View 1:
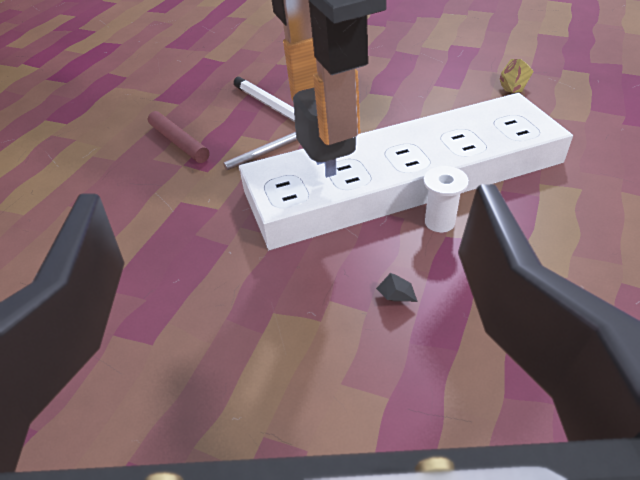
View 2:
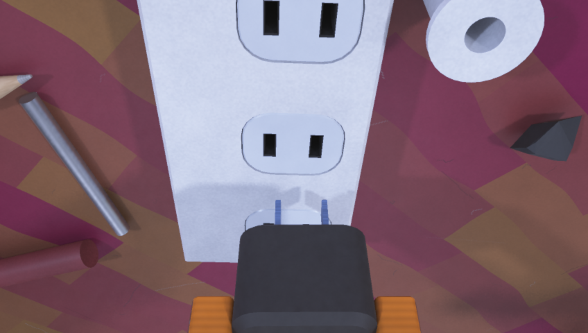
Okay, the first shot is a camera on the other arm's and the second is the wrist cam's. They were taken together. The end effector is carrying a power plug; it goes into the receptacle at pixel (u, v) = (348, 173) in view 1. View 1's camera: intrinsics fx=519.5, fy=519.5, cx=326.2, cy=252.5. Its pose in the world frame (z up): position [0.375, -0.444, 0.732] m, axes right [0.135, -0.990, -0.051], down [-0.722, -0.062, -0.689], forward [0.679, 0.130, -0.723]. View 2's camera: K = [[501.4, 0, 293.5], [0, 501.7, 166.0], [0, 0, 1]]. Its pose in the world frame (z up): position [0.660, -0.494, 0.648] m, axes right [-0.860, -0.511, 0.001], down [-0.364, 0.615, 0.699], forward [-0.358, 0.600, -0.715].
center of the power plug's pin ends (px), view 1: (326, 169)
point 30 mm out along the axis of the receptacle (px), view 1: (347, 129)
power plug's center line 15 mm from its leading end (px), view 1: (325, 146)
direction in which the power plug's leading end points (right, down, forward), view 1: [0.02, 0.70, 0.72]
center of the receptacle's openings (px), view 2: (292, 146)
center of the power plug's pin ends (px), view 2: (301, 206)
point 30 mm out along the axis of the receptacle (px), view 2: (292, 233)
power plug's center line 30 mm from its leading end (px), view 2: (303, 300)
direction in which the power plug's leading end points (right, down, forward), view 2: [-0.01, -0.68, 0.74]
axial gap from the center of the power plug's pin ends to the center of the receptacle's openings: 9.5 mm
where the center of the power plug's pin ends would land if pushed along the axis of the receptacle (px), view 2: (300, 182)
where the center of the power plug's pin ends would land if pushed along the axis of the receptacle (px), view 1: (327, 183)
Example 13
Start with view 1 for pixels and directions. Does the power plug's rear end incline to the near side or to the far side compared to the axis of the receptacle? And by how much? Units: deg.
0°
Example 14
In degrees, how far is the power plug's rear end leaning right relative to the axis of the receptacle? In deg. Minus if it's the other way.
2
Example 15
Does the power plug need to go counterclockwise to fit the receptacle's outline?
No
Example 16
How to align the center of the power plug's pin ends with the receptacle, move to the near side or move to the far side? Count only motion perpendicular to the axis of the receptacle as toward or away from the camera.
far side
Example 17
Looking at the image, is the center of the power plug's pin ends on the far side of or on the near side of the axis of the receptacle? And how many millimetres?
near side, 7.5 mm
